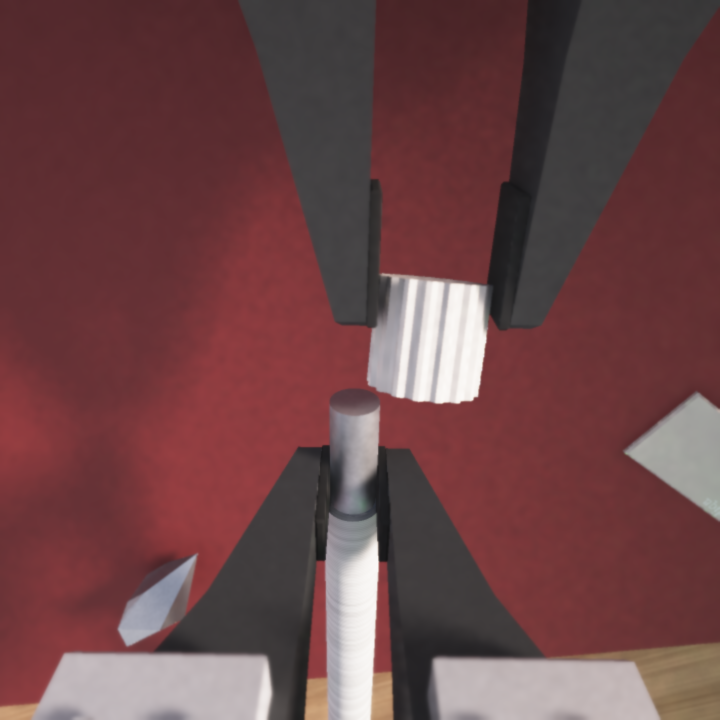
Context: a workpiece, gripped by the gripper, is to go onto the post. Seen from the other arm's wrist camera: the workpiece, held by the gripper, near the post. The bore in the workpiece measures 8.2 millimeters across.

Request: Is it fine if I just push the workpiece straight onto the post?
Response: No. Tilt the workpiece's back end 3° left and 17° towards the camera, pivoting on its leading end. Move the workpiece 9.8 mm left and 2.7 mm away from the camera. Then guide it straight on.
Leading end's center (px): (421, 386)
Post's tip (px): (354, 401)
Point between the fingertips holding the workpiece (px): (433, 316)
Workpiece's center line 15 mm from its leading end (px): (434, 282)
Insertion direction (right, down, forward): [-0.02, 0.88, 0.47]
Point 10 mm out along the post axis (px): (355, 343)
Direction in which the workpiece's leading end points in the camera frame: [-0.09, 0.98, 0.20]
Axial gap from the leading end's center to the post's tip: 5.0 mm
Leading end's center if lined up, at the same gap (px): (355, 373)
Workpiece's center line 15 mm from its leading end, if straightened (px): (430, 288)
